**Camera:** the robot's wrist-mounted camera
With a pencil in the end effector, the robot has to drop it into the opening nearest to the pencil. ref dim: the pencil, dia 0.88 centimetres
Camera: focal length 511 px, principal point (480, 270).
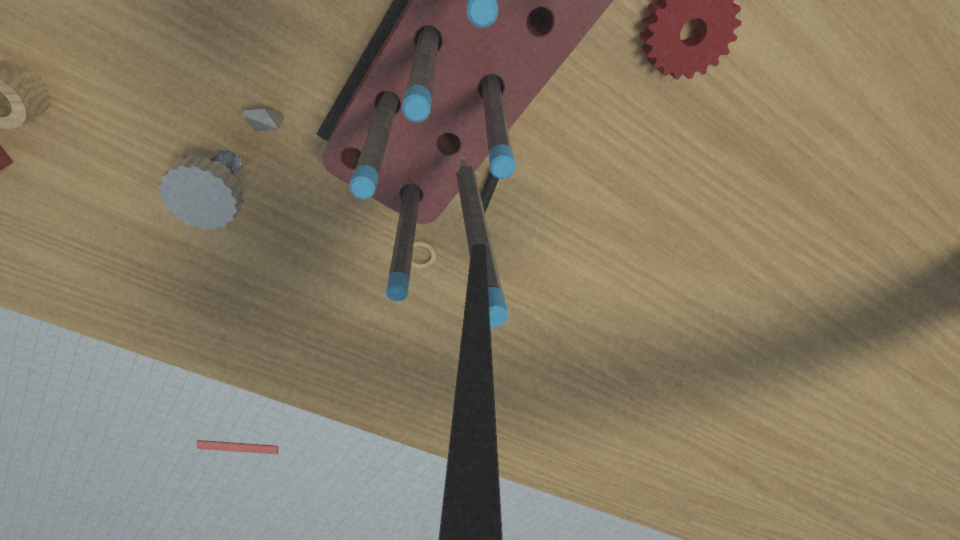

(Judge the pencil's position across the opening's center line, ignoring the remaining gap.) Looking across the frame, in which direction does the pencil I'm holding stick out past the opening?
To the right.

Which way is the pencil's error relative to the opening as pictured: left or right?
Right

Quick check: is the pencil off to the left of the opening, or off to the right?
It's off to the right.

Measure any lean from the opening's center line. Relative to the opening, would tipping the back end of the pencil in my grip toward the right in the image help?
No

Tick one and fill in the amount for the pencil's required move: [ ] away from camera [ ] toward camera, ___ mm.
Away from camera, 2.6 mm

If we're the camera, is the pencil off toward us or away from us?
toward us

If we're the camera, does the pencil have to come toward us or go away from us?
away from us
